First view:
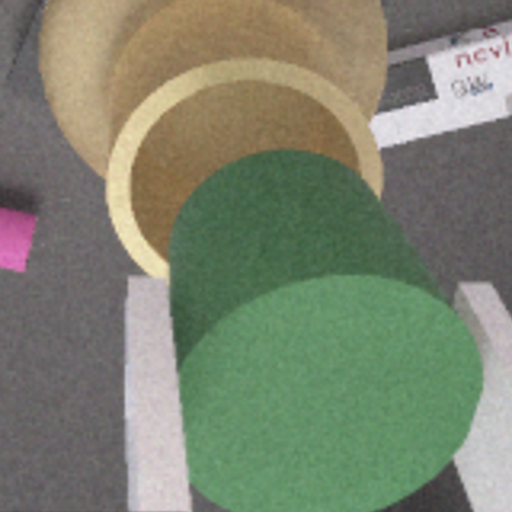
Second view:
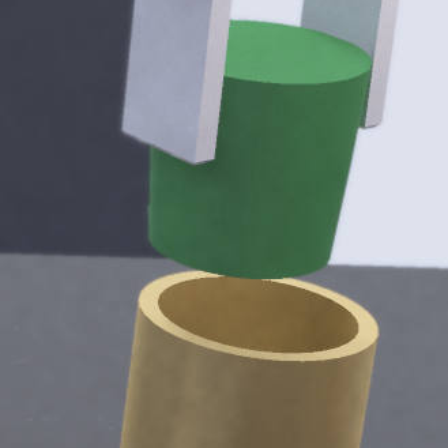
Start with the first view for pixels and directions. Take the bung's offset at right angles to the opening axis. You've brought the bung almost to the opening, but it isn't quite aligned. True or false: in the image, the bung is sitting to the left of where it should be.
False
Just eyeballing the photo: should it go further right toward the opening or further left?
It should go further left.
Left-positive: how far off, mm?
-2.5 mm
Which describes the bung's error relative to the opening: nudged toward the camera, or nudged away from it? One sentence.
It's nudged away from the camera.
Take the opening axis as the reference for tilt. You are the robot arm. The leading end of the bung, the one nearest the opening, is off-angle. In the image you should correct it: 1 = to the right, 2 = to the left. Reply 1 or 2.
1
